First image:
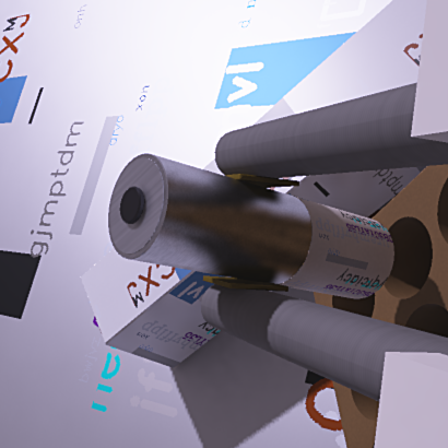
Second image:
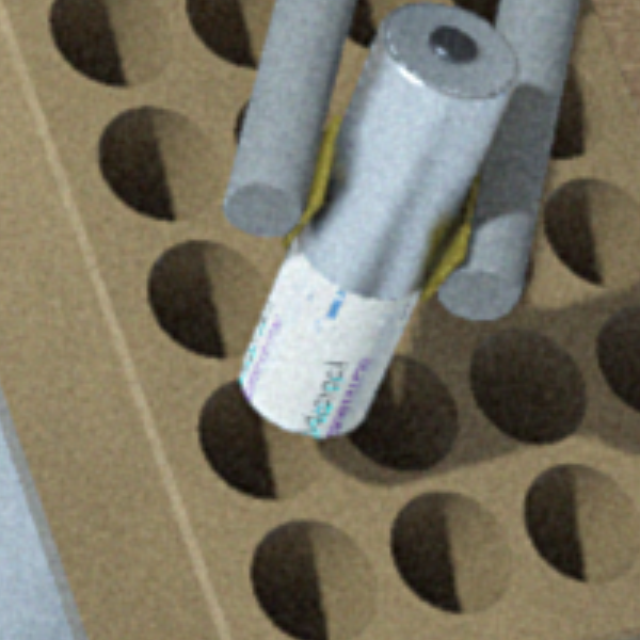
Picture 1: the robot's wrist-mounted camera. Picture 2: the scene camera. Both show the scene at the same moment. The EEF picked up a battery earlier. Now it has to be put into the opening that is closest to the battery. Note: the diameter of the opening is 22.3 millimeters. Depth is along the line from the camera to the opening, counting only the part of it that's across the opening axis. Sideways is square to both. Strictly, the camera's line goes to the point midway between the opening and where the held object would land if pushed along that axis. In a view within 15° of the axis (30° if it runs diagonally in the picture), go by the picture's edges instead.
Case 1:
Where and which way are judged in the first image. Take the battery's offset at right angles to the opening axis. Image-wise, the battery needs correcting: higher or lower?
Higher

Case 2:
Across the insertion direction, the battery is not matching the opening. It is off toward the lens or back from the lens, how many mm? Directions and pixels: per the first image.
Toward the lens, 2 mm.

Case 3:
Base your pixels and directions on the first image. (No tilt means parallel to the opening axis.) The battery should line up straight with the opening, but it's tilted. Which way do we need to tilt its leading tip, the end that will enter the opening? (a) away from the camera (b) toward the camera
b

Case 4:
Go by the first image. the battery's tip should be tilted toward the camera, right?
yes

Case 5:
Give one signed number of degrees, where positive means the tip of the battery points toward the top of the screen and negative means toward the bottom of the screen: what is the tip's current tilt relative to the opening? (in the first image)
-6

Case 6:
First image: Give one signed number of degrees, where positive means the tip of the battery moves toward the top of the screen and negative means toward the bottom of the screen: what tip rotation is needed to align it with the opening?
6

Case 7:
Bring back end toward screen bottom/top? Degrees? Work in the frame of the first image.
Toward screen bottom, 6°
